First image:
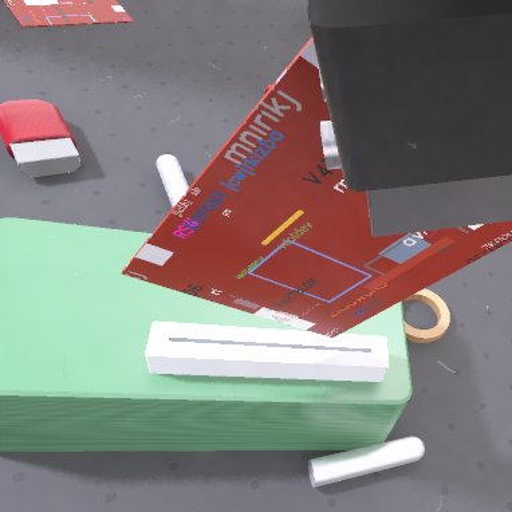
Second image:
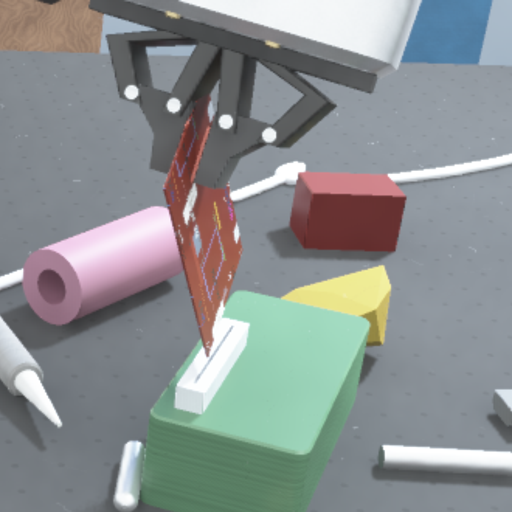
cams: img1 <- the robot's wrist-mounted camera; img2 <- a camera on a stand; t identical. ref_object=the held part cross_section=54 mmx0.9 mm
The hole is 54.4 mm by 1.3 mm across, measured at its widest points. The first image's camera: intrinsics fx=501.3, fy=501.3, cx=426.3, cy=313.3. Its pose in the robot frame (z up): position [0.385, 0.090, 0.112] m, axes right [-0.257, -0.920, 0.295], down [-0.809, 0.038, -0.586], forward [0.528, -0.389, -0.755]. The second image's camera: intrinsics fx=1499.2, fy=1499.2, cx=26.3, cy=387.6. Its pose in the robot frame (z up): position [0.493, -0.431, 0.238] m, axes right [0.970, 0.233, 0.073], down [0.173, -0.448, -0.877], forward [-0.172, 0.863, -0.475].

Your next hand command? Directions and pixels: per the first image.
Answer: Swing the held part's rear end 27° left and 11° farther from the camera, pivoting on its tip. Shift the held part 9.4 mm right and 0.8 mm farther from the camera. Then slide it straight in.
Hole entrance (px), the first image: [276, 345]
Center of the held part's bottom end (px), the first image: [241, 309]
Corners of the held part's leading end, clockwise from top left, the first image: [128, 272], [328, 334], [328, 337], [127, 276]
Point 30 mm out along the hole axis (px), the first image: [285, 276]
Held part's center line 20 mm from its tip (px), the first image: [284, 277]
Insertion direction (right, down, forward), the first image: [-0.29, 0.59, 0.75]
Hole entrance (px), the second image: [214, 353]
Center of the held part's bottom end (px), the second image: [225, 302]
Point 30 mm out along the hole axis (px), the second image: [225, 280]
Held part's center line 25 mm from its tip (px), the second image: [214, 257]
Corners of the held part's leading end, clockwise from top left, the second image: [239, 252], [242, 253], [209, 355], [207, 355]
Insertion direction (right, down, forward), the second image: [-0.07, 0.88, 0.48]
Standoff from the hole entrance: 16.8 mm
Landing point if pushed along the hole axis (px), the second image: [219, 342]
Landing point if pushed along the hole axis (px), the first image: [240, 345]
